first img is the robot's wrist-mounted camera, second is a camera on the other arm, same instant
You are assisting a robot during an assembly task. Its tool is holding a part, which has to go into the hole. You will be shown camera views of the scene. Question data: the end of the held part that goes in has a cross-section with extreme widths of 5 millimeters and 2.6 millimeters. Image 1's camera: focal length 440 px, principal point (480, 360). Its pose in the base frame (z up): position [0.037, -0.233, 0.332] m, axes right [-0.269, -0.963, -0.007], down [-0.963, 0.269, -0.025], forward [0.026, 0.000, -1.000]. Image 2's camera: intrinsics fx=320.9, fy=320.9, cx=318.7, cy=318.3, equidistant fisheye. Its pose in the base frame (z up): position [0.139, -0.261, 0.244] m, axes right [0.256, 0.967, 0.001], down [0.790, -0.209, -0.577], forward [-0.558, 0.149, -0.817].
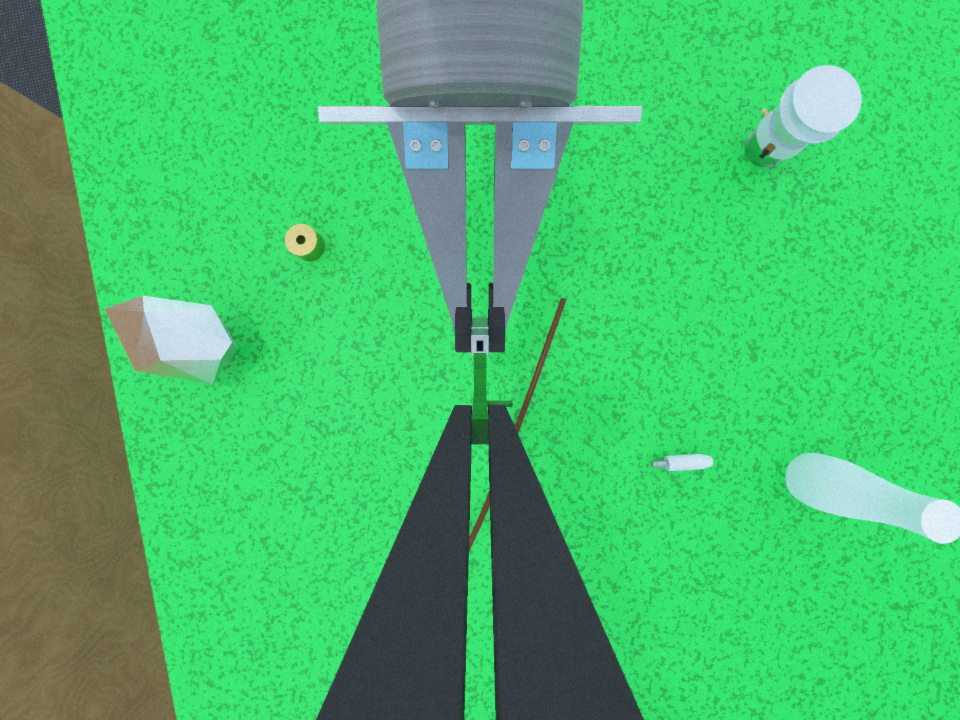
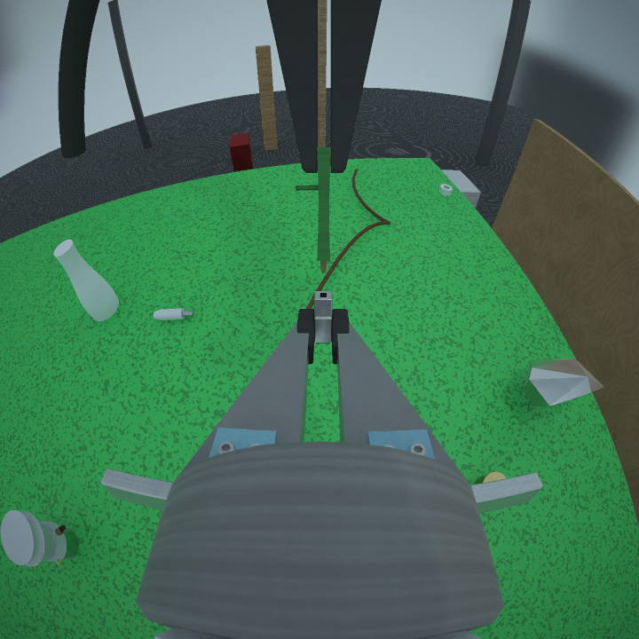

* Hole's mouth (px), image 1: (479, 346)
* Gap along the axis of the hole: 0.0108 m
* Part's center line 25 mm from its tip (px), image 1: (480, 386)
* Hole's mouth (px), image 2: (323, 294)
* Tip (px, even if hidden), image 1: (480, 356)
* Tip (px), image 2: (323, 272)
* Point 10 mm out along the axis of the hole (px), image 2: (323, 274)
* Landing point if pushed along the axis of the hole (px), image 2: (323, 294)
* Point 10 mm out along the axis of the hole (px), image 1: (479, 355)
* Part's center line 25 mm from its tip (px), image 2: (323, 216)
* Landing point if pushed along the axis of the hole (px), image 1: (480, 346)
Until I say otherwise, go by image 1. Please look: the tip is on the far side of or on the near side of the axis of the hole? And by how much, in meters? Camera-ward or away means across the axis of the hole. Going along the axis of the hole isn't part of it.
0.0000 m
